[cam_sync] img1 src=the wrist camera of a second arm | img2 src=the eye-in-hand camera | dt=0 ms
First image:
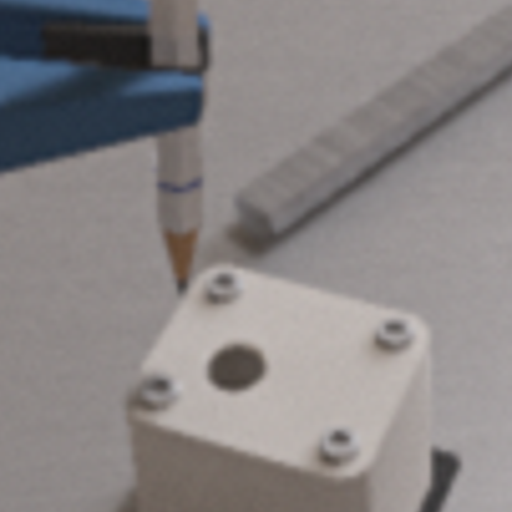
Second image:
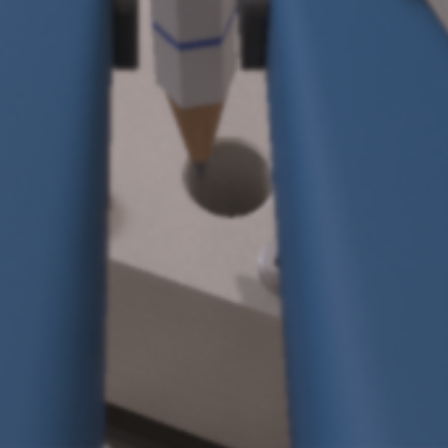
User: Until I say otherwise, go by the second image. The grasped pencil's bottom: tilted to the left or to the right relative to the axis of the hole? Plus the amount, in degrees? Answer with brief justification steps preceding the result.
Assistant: Bottom at (200, 176)
20 mm back along its center line: (195, 50)
If it were straight, that would be at (206, 58)
The difference has a component of 11.9 px to the left
At about 10.51 px/mm, that's 11.9 / 10.51 = 1.1 mm
Its tail end leans asin(1.1 / 20) = 3° that way, so its bottom points to the right
Answer: Right, 3°
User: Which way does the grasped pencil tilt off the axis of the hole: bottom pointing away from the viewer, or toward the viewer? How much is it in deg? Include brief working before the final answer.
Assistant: Bottom at (200, 176)
20 mm back along its center line: (195, 50)
If it were straight, that would be at (206, 58)
The difference has a component of 7.7 px away from the viewer
At about 8.45 px/mm, that's 7.7 / 8.45 = 0.9 mm
Its tail end leans asin(0.9 / 20) = 3° that way, so its bottom points toward the viewer
Answer: Toward, 3°
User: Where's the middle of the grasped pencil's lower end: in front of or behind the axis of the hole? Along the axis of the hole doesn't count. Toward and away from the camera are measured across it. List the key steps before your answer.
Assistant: The second image: bottom at (200, 176), hole at (230, 177)
The first image: bottom at (182, 294), hole at (234, 366)
Let g be the gap along the axis, d the offset away from the second image's camera, and s the offset to the right in the second image
s ≈ -3.2 mm
In the second image it looks -0.2 mm out along the axis: 0.54 g + 0.84 d + 0.01 s = -0.2
In the first image it looks 12.1 mm out along the axis: 0.68 g - 0.16 d - 0.72 s = 12.1
Solving: g = 12.5 mm, d = -8.2 mm
Answer: In front
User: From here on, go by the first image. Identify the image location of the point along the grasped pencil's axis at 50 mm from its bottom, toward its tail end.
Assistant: (174, 42)
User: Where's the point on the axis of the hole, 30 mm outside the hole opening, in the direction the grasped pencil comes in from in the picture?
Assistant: (222, 231)
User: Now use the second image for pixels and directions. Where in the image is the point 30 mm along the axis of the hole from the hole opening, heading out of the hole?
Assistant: (242, 9)
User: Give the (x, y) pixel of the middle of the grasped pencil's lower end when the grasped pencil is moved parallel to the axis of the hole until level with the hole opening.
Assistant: (197, 240)
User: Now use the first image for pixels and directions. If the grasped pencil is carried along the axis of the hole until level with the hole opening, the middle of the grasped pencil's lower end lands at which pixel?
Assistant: (188, 349)
